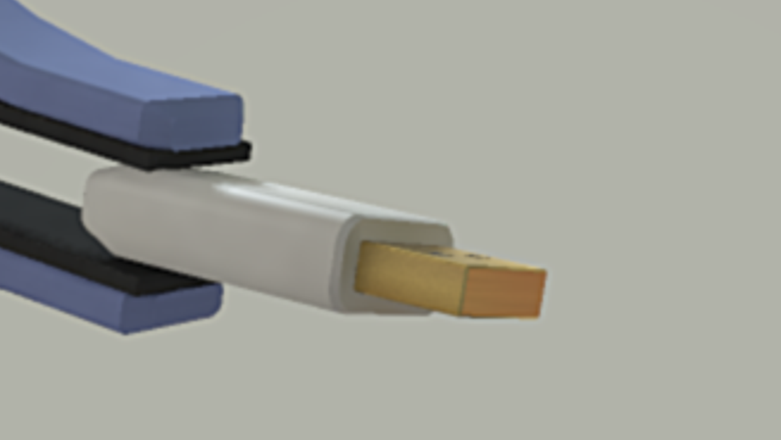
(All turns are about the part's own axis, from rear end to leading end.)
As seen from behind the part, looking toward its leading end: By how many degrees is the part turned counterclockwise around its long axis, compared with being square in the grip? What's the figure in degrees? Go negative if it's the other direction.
7.3
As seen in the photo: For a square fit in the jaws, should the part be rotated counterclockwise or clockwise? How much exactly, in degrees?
7.3 degrees counterclockwise
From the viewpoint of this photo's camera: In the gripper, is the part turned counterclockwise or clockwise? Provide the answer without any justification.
Clockwise
